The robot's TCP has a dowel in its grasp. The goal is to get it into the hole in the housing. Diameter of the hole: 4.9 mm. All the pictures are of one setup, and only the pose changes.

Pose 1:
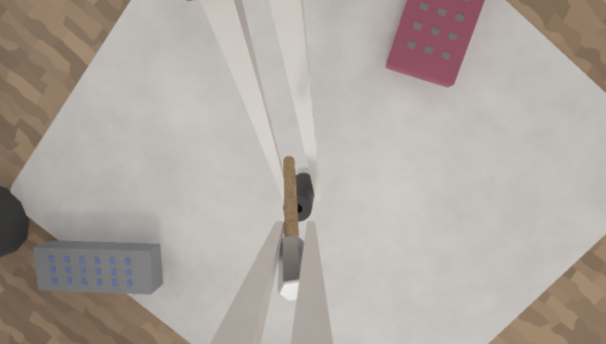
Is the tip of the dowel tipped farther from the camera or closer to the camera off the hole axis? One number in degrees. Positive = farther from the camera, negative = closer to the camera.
-10
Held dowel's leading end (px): (289,160)
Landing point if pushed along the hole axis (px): (292,152)

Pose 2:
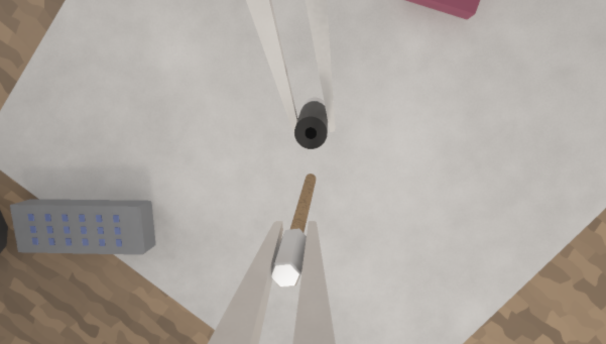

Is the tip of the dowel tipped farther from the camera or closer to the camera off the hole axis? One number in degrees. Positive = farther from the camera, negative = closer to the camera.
-1
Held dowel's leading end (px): (310,178)
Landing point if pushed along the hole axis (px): (310,177)

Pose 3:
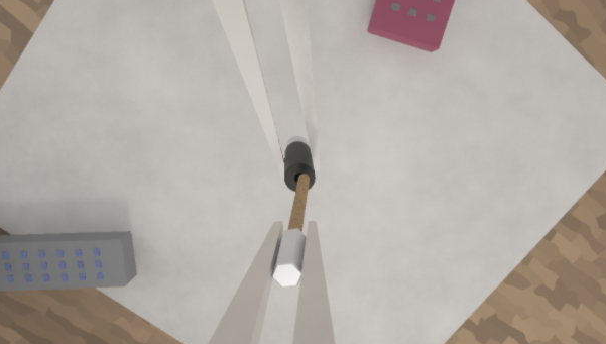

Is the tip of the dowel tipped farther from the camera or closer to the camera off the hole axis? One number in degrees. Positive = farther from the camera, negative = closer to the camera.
+1
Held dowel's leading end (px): (304,178)
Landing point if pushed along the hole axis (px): (303,175)
